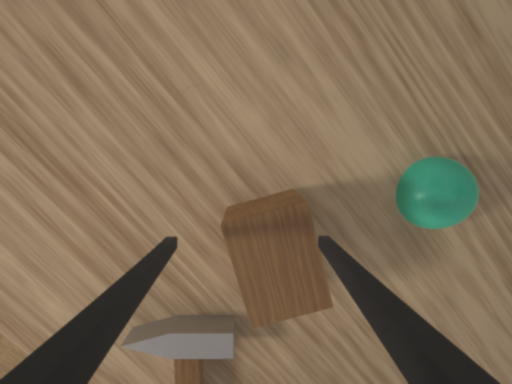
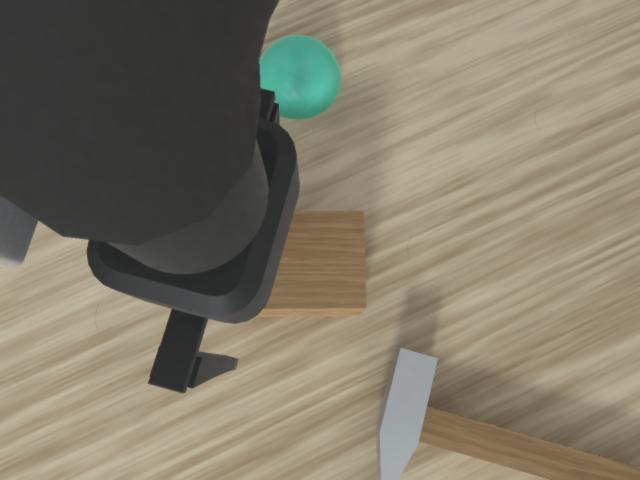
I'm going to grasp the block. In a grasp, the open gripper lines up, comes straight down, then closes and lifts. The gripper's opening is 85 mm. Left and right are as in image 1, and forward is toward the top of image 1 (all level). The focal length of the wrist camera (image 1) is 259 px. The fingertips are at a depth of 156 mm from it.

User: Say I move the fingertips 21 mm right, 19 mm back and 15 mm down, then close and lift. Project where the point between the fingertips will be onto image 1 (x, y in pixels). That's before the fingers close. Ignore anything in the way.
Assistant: (280, 260)

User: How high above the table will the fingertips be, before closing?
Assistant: 46 mm

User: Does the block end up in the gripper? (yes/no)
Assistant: yes

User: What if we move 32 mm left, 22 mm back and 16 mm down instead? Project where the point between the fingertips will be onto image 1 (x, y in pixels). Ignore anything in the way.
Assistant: (201, 263)

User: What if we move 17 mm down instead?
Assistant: (248, 232)

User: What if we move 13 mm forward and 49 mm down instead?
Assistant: (248, 202)

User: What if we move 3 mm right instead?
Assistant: (253, 240)

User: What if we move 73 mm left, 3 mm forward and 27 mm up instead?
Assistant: (99, 255)

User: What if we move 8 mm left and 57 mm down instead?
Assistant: (238, 216)

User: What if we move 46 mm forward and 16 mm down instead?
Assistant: (248, 163)
